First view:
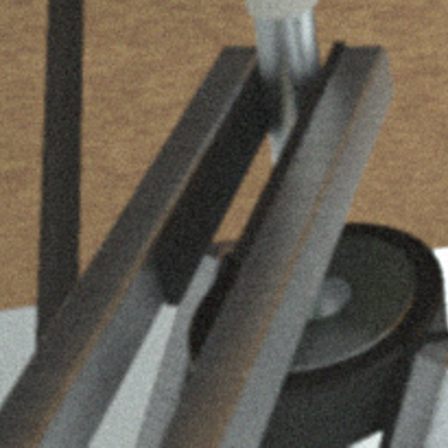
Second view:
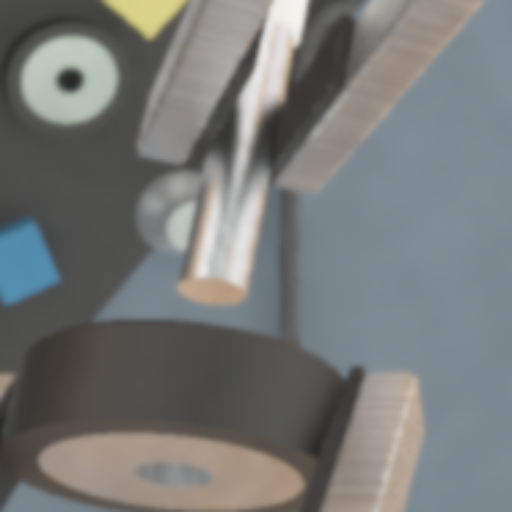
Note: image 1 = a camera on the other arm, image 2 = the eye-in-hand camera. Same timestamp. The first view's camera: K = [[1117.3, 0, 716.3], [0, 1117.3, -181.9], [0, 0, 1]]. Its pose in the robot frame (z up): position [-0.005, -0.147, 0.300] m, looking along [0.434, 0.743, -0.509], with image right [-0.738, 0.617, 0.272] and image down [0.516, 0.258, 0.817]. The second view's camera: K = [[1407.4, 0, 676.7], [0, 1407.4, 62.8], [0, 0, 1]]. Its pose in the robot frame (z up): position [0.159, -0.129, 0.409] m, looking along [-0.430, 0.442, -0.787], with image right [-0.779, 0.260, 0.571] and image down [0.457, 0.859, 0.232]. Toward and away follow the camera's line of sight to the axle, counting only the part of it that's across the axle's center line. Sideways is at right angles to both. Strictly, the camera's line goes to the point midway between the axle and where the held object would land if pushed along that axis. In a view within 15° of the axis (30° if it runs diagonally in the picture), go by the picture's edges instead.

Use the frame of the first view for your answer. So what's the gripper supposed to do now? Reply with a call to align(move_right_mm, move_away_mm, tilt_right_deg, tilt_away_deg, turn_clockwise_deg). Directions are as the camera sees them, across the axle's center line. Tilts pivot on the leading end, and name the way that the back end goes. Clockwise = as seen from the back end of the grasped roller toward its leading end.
align(0.1, 0.0, 0, 0, 0)
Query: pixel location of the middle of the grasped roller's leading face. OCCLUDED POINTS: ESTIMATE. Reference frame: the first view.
(319, 297)
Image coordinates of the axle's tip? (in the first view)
(312, 235)
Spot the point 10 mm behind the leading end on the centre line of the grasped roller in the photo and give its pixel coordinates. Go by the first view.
(327, 351)
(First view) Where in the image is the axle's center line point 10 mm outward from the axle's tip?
(319, 291)
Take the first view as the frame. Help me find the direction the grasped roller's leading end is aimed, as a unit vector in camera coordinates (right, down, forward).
[0.00, -0.95, -0.31]
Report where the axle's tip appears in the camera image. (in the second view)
(212, 291)
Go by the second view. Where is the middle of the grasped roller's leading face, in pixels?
(193, 378)
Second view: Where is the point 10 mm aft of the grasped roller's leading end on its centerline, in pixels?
(176, 464)
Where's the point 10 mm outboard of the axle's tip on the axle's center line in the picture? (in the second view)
(196, 370)
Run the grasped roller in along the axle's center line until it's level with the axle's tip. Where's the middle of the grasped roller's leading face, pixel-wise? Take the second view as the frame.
(211, 290)
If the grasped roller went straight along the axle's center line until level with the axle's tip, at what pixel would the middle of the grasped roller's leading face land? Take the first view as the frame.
(311, 235)
